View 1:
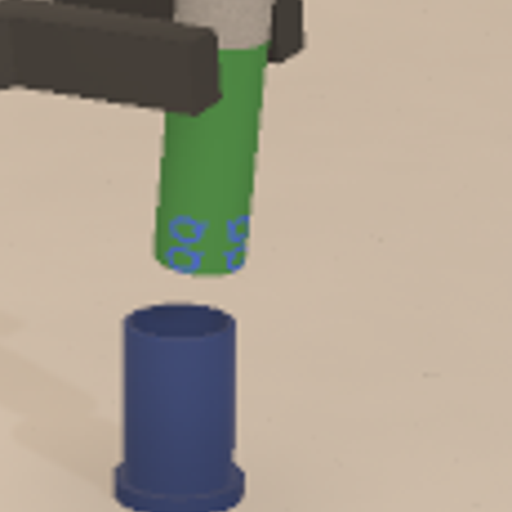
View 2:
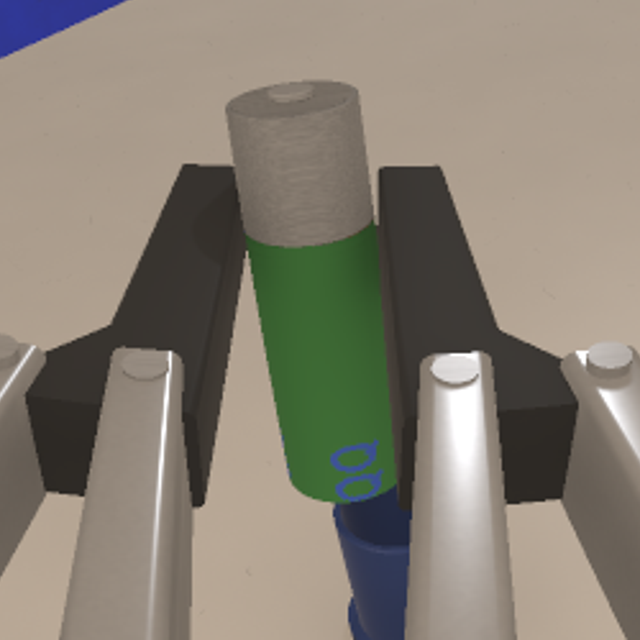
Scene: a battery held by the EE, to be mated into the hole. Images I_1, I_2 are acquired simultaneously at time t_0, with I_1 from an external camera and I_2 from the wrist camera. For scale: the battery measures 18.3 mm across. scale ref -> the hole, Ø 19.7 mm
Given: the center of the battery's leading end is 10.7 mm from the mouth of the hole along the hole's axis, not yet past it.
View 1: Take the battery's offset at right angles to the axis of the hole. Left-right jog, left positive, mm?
4 mm
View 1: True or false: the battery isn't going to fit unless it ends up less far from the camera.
True
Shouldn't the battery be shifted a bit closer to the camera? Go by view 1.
Yes
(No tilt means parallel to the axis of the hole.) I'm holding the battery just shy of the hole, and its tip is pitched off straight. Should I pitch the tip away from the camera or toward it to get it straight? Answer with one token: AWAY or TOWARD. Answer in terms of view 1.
TOWARD
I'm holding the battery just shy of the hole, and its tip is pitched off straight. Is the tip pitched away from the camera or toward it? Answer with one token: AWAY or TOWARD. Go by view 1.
AWAY
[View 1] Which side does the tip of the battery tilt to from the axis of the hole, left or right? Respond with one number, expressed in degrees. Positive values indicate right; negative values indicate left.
-5
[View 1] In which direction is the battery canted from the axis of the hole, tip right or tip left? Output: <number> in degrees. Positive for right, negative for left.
-5
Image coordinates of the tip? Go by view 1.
[198, 258]
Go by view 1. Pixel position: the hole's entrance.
[179, 321]
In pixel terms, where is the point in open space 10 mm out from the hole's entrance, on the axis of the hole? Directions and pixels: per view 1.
[179, 272]
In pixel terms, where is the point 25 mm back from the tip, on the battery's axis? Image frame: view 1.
[210, 138]
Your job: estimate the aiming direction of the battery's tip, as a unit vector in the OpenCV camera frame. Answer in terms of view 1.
[-0.07, 0.91, 0.40]
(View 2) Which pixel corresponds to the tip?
[348, 469]
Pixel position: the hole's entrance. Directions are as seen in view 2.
[401, 504]
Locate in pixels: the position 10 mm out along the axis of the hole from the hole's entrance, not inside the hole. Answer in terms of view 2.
[394, 465]
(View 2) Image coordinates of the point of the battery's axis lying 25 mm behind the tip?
[327, 344]
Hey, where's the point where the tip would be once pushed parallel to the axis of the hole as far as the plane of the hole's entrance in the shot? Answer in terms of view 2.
[357, 511]
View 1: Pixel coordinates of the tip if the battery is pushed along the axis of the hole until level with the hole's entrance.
[198, 311]
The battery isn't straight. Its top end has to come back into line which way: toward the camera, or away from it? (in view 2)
toward
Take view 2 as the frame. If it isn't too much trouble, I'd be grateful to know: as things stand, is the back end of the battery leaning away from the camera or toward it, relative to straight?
Away
